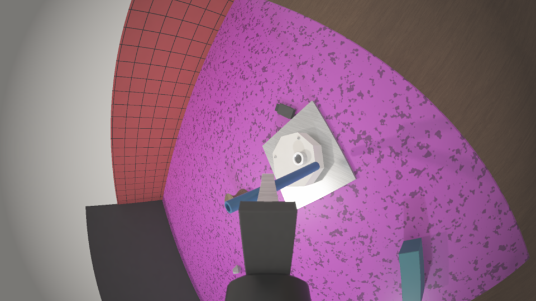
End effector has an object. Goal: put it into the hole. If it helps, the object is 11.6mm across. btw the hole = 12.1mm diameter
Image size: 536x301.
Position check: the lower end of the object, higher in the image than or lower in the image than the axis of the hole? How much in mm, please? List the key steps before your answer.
Leading end at [316, 165], hole at [297, 158]
Gap along the axis ≈ 6.6 mm
Pushed straight in, it lands at [318, 165]
Its miss has a component of 9.0 px down in the image
Scale that way ≈ 0.73 px/mm
Offset = 9.0 / 0.73 = 12.3 mm
Final answer: lower, 12.3 mm
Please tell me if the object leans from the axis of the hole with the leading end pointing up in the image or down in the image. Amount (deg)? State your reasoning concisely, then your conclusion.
Leading end at [316, 165]
50 mm back along its center line: [290, 178]
If it were straight, that would be at [291, 169]
The difference has a component of 9.1 px down in the image
At about 0.91 px/mm, that's 9.1 / 0.91 = 10.0 mm
Its tail end leans asin(10.0 / 50) = 12° that way, so its leading end points up in the image
Final answer: up, 12 degrees
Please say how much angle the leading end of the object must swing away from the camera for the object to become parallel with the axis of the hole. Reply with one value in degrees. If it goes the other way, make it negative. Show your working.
Leading end at [316, 165]
50 mm back along its center line: [290, 178]
If it were straight, that would be at [291, 169]
The difference has a component of 2.3 px farther from the camera
At about 0.7 px/mm, that's 2.3 / 0.7 = 3.3 mm
Its tail end leans asin(3.3 / 50) = 4° that way, so its leading end points closer to the camera
Final answer: 4
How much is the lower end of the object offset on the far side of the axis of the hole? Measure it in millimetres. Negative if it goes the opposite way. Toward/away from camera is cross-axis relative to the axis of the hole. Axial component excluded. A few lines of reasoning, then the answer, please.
Leading end at [316, 165], hole at [297, 158]
Gap along the axis ≈ 6.6 mm
Pushed straight in, it lands at [318, 165]
Its miss has a component of 20.1 px closer to the camera
Scale that way ≈ 0.6 px/mm
Offset = 20.1 / 0.6 = 33.5 mm
Final answer: -33.5
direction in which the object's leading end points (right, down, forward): [0.73, -0.22, 0.64]
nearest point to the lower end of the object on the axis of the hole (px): [294, 159]
